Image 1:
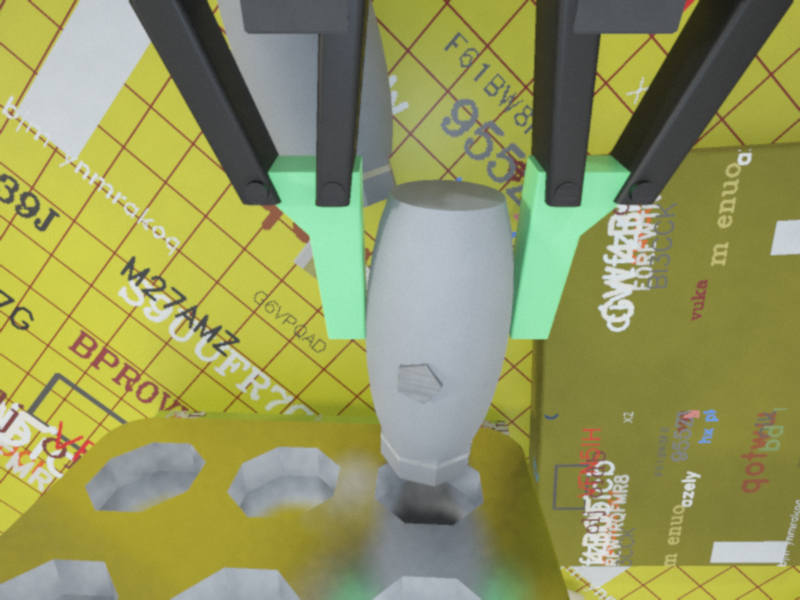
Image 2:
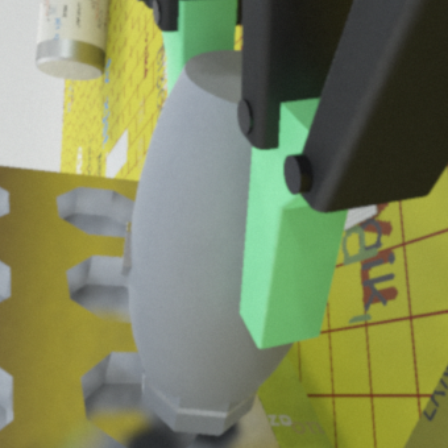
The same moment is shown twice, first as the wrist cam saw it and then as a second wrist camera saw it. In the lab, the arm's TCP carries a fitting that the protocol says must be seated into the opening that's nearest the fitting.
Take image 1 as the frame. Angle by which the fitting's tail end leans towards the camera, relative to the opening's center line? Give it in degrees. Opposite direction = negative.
+7
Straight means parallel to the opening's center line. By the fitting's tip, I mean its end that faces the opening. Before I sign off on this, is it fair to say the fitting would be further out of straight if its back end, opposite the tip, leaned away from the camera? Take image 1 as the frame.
No
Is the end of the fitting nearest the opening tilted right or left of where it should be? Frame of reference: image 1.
left
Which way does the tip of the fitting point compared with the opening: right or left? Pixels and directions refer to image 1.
Left
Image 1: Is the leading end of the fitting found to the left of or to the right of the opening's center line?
Left
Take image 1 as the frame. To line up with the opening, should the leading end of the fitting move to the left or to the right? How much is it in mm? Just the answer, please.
Right, 1 mm
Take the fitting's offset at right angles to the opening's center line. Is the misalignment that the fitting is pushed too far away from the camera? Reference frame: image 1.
Yes
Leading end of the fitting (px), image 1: x=426, y=452
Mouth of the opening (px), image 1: x=428, y=484
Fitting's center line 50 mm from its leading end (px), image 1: x=438, y=299
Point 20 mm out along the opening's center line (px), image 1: x=430, y=421
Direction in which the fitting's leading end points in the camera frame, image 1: [-0.03, 0.89, 0.45]
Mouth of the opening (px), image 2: x=146, y=397
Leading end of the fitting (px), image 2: x=195, y=390
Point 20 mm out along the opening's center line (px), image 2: x=167, y=330
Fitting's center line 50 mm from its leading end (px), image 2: x=236, y=210
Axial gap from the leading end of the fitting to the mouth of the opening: 2 mm
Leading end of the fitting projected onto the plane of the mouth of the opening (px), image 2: x=193, y=395
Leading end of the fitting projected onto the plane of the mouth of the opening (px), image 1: x=426, y=457
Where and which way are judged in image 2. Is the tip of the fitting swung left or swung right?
It's swung right.
